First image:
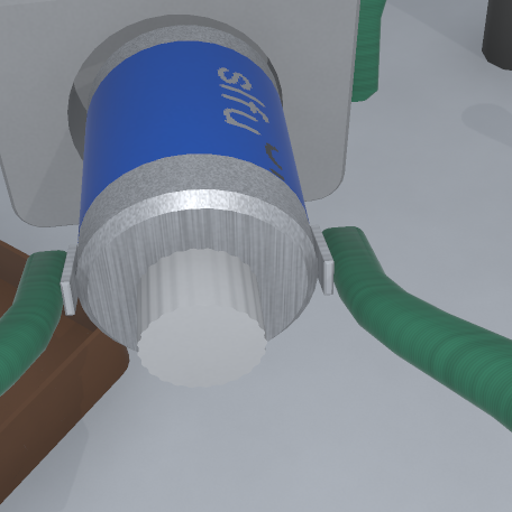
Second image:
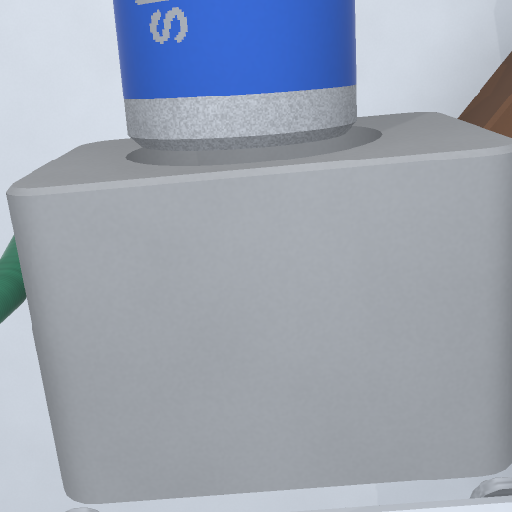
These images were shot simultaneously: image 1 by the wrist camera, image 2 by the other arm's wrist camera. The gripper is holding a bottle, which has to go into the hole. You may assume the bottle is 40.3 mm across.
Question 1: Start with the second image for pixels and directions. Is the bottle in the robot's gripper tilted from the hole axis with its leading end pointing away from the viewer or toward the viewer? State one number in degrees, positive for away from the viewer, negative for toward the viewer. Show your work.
If it were straight, the bottle would be seen about 83° from end-on
It's seen about 85° from end-on
Its back end leans 85 - 83 = 2° away from the viewer, so its leading end points toward the viewer
=> -2

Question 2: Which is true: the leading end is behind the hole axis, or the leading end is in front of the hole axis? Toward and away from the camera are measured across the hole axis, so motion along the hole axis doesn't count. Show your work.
The second image: leading end at [243, 137], hole at [253, 142]
The first image: leading end at [183, 109], hole at [175, 117]
Let g be the gap along the axis, d the offset away from the second image's camera, and s the offset to the right in the second image
s ≈ -1.7 mm
In the second image it looks 1.0 mm out along the axis: 0.99 g + 0.13 d = 1.0
In the first image it looks -1.5 mm out along the axis: 0.53 g + 0.85 d - 0.01 s = -1.5
Solving: g = 1.4 mm, d = -2.6 mm
=> In front

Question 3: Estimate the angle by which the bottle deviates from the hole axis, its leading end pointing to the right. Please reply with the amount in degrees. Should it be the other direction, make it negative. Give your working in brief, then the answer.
Leading end at [243, 137]
20 mm back along its center line: [235, 19]
If it were straight, that would be at [232, 19]
The difference has a component of 3.3 px to the right
At about 5.88 px/mm, that's 3.3 / 5.88 = 0.6 mm
Its back end leans asin(0.6 / 20) = 2° that way, so its leading end points to the left
=> -2
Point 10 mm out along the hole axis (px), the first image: [178, 143]
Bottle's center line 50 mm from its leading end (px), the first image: [196, 275]
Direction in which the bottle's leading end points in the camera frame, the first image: [-0.03, -0.73, 0.68]
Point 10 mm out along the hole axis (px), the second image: [248, 86]
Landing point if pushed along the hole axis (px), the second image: [243, 145]
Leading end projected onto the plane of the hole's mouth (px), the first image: [182, 105]
